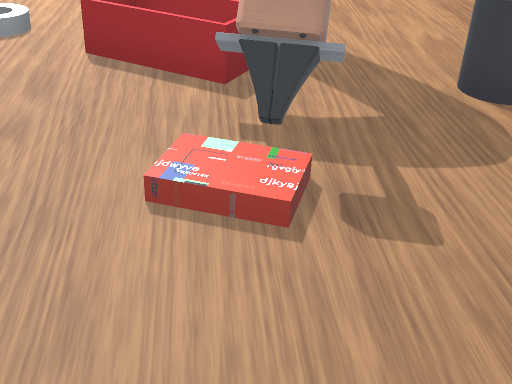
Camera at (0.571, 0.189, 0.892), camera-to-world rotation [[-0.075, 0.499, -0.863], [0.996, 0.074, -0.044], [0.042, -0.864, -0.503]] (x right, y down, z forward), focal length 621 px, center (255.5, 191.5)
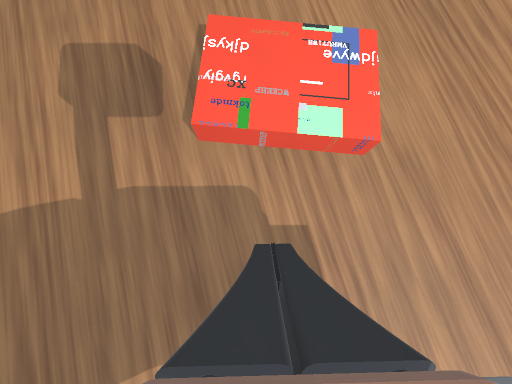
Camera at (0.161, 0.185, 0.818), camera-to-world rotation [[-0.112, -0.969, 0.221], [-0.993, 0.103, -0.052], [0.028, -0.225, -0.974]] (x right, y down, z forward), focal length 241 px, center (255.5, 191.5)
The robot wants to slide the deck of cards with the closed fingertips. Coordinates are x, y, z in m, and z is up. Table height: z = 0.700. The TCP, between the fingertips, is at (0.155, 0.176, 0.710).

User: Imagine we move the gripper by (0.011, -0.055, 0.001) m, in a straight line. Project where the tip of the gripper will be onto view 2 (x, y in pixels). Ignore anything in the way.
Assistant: (389, 218)

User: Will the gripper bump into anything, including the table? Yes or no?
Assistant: No
